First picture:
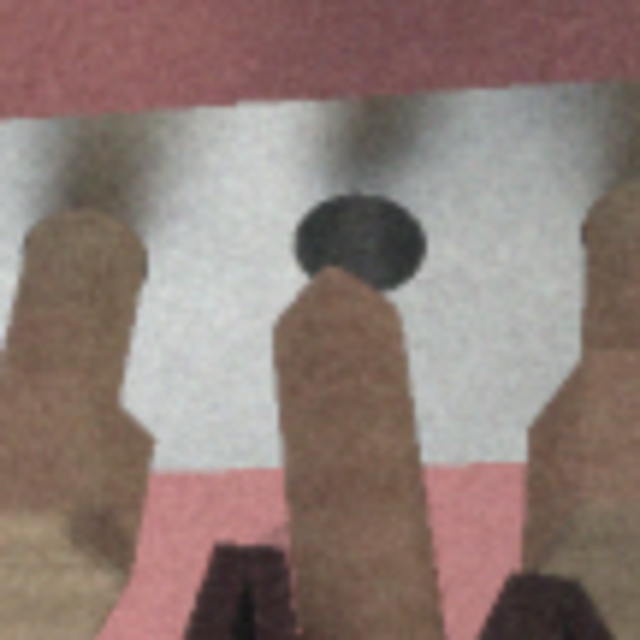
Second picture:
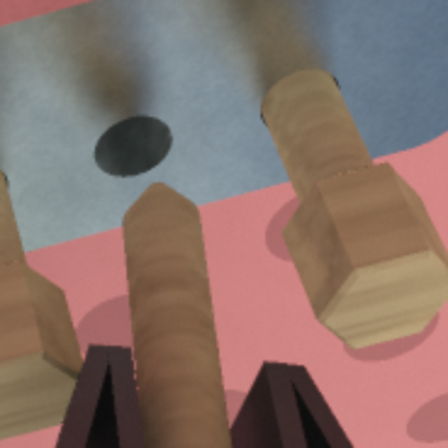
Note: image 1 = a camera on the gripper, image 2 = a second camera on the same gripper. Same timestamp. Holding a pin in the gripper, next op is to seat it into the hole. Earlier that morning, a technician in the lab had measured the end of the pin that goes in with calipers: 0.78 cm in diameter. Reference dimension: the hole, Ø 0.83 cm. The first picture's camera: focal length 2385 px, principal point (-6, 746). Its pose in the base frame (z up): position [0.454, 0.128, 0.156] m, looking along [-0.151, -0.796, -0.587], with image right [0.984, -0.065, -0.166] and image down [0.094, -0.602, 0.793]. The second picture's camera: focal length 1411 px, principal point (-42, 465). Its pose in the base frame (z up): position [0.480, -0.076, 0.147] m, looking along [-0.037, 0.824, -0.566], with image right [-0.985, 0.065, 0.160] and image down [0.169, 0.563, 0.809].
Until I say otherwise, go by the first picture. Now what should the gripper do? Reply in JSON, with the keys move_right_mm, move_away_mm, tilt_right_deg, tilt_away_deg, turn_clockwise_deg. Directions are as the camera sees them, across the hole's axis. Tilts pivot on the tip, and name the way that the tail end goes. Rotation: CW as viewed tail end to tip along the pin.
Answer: {"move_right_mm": 1.5, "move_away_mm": 1.5, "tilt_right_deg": -9, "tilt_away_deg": -1, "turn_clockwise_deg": 0}
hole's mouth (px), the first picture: (359, 246)
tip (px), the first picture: (330, 279)
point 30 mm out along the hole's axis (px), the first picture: (318, 611)
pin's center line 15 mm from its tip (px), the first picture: (351, 463)
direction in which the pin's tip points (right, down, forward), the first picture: [0.00, -0.81, 0.58]
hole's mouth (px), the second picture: (133, 147)
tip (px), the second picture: (157, 189)
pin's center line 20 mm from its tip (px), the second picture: (174, 337)
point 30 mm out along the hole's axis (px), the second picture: (208, 370)
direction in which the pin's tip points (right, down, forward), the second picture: [0.00, -0.81, 0.58]
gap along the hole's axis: 5.0 mm
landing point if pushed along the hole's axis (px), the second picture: (146, 156)
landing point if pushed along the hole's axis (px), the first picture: (337, 225)
